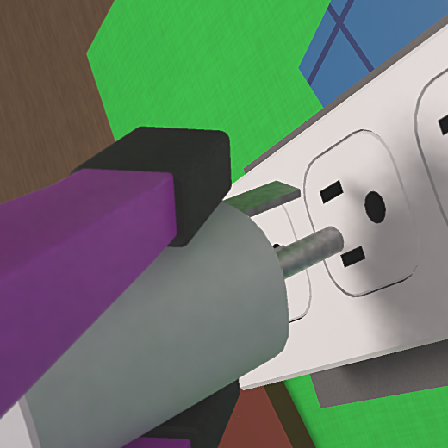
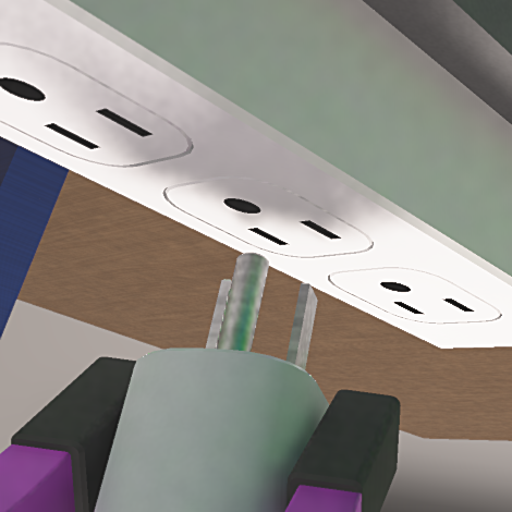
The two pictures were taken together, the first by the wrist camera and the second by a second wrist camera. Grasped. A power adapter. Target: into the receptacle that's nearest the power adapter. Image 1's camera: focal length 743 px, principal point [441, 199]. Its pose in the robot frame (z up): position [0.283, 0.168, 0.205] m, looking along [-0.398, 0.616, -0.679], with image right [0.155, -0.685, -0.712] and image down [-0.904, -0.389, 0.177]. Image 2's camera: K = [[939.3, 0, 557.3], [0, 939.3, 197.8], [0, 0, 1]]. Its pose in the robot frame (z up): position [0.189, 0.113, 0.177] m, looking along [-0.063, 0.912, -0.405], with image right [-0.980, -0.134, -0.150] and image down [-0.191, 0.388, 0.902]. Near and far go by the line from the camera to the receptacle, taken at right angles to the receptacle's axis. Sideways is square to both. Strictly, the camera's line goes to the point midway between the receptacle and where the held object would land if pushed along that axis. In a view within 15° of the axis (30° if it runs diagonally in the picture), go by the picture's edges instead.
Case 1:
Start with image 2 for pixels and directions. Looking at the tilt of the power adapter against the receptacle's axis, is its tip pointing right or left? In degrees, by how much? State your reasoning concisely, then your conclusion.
Tip at [263, 274]
30 mm back along its center line: [222, 463]
If it were straight, that would be at [206, 466]
The difference has a component of 14.6 px right
At about 7.19 px/mm, that's 14.6 / 7.19 = 2.0 mm
Its back end leans asin(2.0 / 30) = 4° that way, so its tip points left
=> 4 degrees left

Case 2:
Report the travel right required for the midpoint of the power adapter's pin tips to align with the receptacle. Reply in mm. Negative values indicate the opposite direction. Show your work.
Tip at [263, 274], receptacle at [270, 221]
Gap along the axis ≈ 8.6 mm
Pushed straight in, it lands at [278, 224]
Its miss has a component of 8.2 px right
Scale that way ≈ 6.4 px/mm
Offset = 8.2 / 6.4 = 1.3 mm
=> -1.3

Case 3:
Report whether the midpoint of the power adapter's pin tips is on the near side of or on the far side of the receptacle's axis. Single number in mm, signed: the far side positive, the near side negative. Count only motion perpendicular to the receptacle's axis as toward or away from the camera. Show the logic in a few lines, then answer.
Image 2: tip at [263, 274], receptacle at [270, 221]
Image 1: tip at [312, 228], receptacle at [356, 216]
Let g be the gap along the axis, d the offset away from image 2's camera, and s the offset to the right in image 2
s ≈ 1.3 mm
In image 2 it looks 8.5 mm out along the axis: 0.95 g + 0.32 d = 8.5
In image 1 it looks 0.2 mm across the axis (down is positive): -0.72 d + 0.7 s = 0.2
Solving: g = 8.6 mm, d = 1.0 mm
=> 1.0

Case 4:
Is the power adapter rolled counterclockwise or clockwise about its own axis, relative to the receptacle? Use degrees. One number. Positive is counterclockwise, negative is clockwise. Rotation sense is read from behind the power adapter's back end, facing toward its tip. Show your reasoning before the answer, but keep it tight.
Across its tip, its midline runs from [218, 272] to [307, 276]
Matched to the receptacle, that would run from [232, 283] to [295, 264]
So it's rolled about 34° clockwise
=> -34

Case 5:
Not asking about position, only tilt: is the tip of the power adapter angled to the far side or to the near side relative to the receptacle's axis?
Far side

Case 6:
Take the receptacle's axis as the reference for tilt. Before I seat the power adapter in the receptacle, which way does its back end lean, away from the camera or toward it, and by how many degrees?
Toward the camera, by 8 degrees.
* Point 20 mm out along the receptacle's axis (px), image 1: [259, 240]
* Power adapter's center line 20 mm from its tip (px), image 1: [215, 272]
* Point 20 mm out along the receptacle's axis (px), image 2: [234, 340]
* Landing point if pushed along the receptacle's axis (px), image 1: [352, 219]
